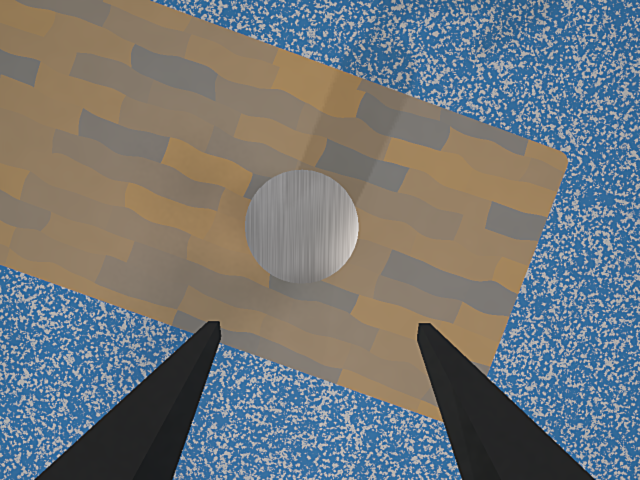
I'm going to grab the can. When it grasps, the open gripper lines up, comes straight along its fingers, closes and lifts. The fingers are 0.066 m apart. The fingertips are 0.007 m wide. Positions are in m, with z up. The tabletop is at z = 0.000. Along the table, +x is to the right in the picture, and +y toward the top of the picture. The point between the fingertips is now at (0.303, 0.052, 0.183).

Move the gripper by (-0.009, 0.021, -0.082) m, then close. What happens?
It's held firmly, and lifts cleanly.

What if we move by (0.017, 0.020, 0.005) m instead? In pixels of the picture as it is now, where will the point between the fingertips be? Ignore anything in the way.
(371, 272)

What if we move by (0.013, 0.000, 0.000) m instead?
(358, 329)

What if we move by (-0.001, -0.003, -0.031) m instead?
(315, 315)

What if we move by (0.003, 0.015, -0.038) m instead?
(327, 271)

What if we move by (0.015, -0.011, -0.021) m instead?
(358, 341)

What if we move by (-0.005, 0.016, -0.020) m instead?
(307, 275)

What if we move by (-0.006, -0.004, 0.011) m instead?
(299, 352)

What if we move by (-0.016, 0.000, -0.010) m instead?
(275, 321)
